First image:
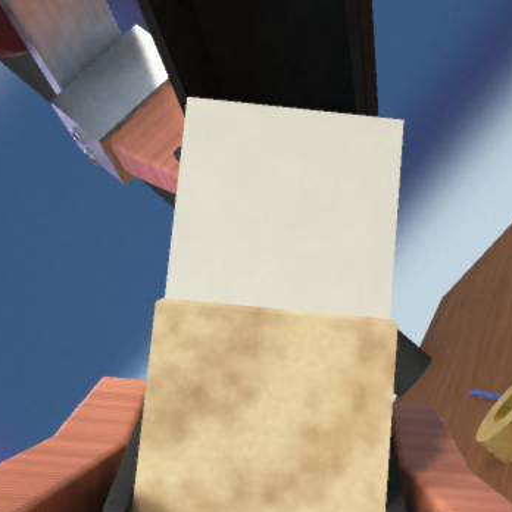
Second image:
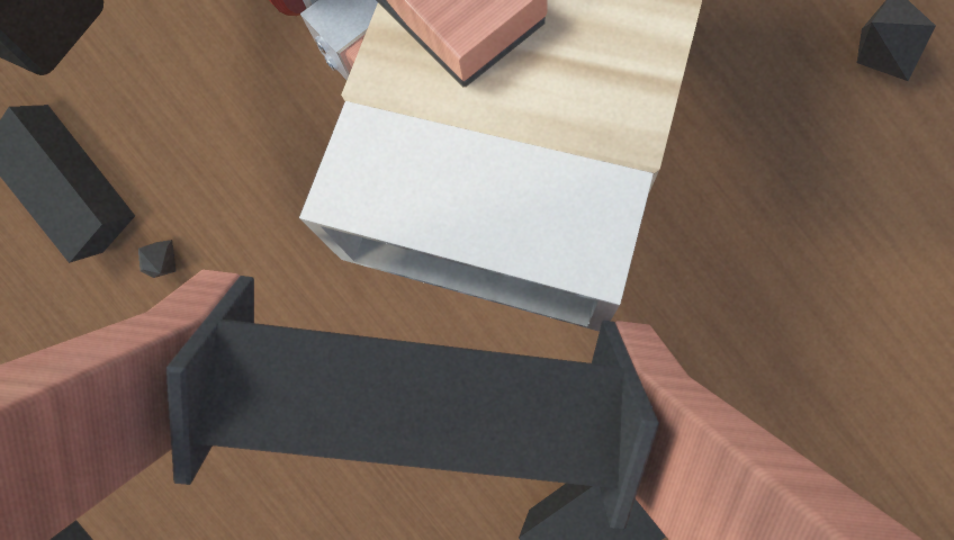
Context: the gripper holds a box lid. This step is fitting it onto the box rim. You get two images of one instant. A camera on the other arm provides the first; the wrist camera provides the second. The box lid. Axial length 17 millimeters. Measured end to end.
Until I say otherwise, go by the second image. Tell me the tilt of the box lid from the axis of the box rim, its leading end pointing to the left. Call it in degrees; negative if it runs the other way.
11

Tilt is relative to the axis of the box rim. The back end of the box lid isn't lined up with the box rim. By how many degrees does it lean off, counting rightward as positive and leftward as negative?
+11°

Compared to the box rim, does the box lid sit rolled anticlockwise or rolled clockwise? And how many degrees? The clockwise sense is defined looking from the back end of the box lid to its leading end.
11° clockwise

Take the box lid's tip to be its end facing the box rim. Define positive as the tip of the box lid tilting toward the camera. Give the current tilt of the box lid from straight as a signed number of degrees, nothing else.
-2

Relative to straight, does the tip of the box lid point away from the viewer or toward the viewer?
away

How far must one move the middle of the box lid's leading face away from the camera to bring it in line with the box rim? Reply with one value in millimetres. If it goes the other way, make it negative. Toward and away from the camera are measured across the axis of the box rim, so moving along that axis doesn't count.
4

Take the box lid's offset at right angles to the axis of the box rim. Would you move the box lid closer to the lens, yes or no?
No
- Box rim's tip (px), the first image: [288, 191]
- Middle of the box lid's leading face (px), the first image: [266, 84]
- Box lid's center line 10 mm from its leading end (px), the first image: [272, 27]
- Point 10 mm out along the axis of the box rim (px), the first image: [294, 124]
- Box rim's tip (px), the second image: [461, 279]
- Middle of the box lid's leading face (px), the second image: [424, 355]
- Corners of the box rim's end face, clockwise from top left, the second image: [299, 218], [619, 304], [603, 332], [341, 259]
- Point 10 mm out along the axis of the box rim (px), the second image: [443, 332]
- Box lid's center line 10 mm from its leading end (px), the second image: [416, 417]
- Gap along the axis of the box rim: 15 mm
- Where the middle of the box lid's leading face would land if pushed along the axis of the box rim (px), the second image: [451, 270]
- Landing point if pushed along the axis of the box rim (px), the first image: [256, 185]

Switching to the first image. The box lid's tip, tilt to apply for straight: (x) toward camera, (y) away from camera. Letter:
y

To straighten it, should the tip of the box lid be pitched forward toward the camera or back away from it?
The tip should be pitched back away from the camera.

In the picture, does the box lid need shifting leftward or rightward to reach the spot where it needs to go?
It needs shifting rightward.
